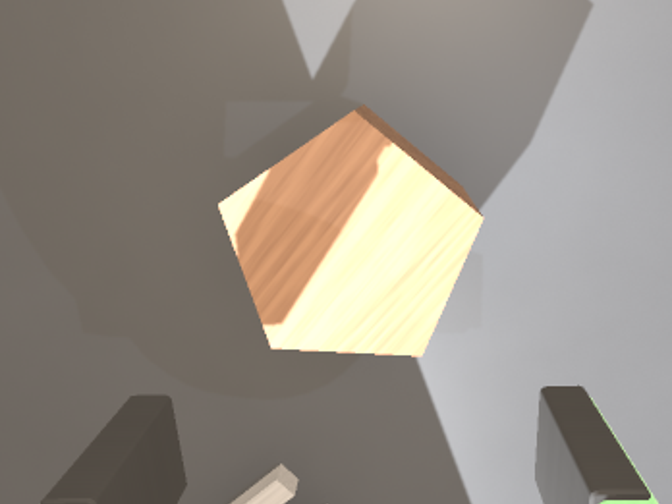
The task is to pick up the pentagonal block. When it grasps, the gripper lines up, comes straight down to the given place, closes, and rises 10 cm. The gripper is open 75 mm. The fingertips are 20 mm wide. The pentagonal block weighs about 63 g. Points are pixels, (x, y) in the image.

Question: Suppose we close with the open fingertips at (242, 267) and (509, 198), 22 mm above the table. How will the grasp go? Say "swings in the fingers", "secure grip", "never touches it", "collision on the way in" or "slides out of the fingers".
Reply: secure grip
